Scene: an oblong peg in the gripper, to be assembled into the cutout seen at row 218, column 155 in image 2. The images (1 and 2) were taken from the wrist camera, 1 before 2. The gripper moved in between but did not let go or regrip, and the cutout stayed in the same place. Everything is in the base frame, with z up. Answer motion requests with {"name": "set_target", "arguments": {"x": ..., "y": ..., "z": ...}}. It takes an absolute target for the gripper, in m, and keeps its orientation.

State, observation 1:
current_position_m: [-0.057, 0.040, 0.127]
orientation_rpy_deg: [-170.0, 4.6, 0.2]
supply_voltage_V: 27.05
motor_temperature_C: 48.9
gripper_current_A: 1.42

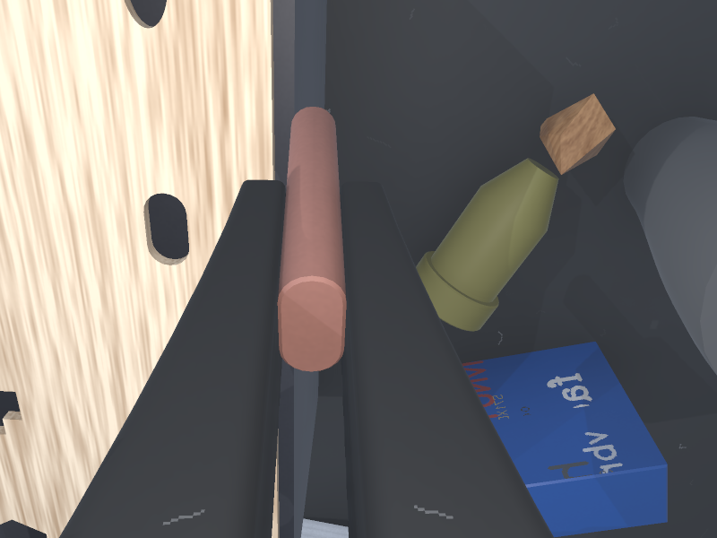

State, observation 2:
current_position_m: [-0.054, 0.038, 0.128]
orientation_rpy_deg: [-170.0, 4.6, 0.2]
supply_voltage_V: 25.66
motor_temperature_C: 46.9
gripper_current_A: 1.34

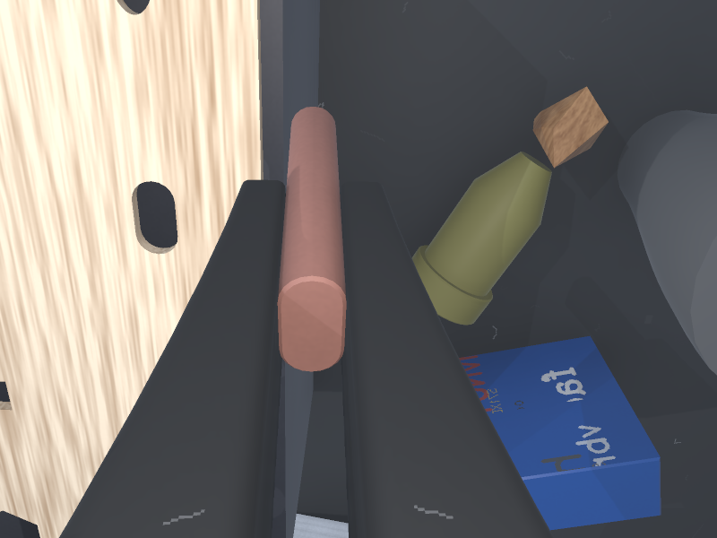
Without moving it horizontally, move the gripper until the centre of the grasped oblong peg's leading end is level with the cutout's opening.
{"name": "set_target", "arguments": {"x": -0.054, "y": 0.038, "z": 0.124}}
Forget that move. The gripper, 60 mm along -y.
{"name": "set_target", "arguments": {"x": -0.054, "y": -0.022, "z": 0.128}}
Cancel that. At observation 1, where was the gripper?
[-0.057, 0.040, 0.127]
